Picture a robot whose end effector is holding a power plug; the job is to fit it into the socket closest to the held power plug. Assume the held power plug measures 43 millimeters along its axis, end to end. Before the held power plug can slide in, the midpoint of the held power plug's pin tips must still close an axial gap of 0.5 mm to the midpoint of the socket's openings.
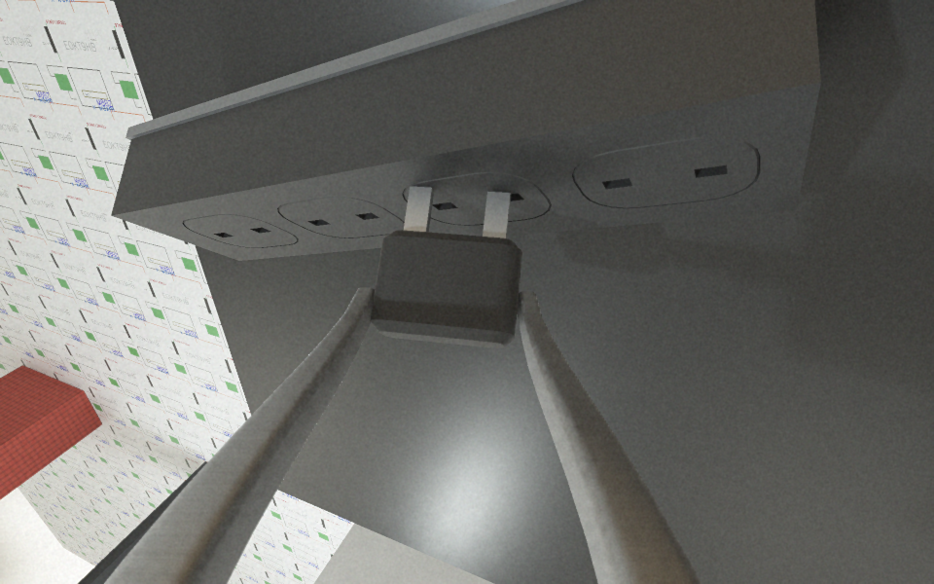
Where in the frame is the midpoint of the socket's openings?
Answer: (476, 202)
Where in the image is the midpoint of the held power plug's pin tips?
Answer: (460, 190)
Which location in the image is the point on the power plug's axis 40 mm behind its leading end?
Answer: (443, 330)
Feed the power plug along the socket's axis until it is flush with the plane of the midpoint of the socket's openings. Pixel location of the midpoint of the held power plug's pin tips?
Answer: (460, 189)
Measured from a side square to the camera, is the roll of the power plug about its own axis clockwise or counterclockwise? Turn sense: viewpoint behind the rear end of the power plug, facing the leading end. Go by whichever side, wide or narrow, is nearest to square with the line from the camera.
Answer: counterclockwise
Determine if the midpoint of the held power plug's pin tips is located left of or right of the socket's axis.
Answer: left
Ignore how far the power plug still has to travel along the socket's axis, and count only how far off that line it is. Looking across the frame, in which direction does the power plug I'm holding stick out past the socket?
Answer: To the left.
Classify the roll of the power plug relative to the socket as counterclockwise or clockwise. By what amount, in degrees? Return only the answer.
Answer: clockwise, 23.2 degrees
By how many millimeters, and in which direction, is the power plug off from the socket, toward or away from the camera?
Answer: 8.0 mm toward the camera
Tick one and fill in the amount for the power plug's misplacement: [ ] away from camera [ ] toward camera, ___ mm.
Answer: Toward camera, 8.0 mm
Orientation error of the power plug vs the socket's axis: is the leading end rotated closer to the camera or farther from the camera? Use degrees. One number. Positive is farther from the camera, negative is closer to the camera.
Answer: -0.7
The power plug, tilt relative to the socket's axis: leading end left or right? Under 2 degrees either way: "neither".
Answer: neither
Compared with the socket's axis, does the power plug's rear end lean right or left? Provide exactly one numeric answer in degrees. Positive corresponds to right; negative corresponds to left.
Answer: -1.2
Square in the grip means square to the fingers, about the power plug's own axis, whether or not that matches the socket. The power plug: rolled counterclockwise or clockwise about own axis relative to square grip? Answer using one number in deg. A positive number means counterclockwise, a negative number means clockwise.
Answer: +5.1
